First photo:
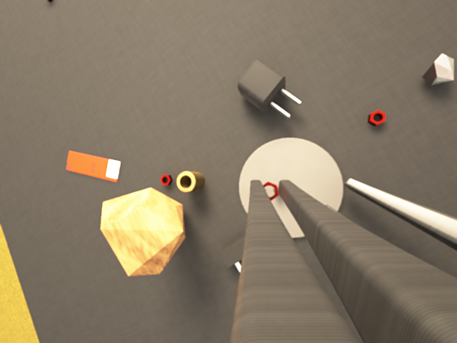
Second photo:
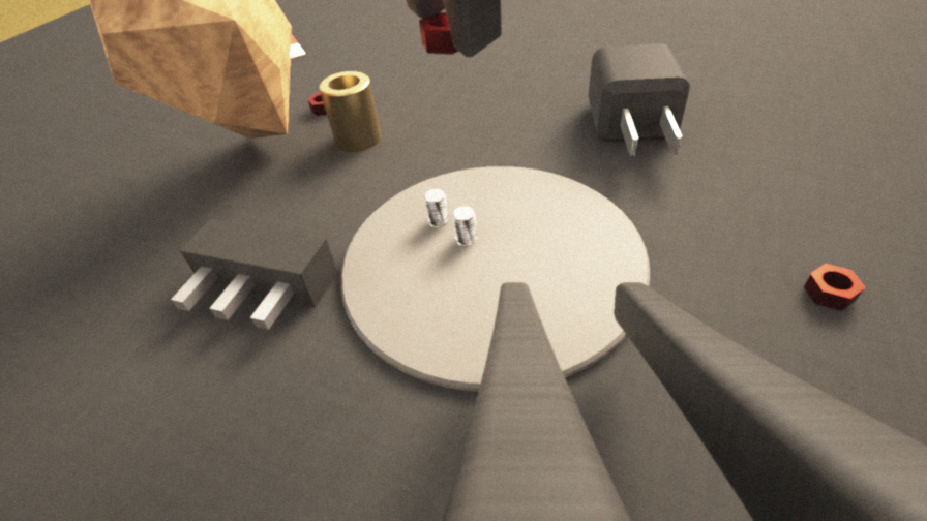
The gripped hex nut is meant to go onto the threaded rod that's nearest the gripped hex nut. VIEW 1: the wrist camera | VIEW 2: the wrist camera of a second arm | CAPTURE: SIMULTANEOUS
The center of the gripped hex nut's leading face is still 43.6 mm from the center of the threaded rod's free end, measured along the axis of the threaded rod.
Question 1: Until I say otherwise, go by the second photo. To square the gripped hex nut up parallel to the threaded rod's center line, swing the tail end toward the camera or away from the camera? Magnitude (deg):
0°
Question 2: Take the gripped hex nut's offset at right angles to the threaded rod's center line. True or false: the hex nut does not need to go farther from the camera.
True
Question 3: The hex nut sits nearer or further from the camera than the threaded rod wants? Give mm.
Further, 4.1 mm.
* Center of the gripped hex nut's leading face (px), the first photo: (269, 190)
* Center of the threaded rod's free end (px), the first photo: (276, 190)
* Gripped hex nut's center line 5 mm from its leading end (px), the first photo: (269, 191)
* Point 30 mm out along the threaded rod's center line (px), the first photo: (276, 193)
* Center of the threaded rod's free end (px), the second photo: (463, 212)
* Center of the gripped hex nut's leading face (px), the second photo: (446, 45)
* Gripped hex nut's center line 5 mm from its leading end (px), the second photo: (443, 21)
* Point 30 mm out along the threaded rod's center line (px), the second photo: (453, 111)
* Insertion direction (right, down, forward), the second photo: [0.08, 0.71, 0.70]
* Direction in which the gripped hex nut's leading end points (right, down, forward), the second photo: [0.07, 0.71, 0.70]
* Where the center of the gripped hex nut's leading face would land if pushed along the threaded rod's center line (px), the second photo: (462, 203)
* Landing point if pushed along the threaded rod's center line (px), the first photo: (272, 187)
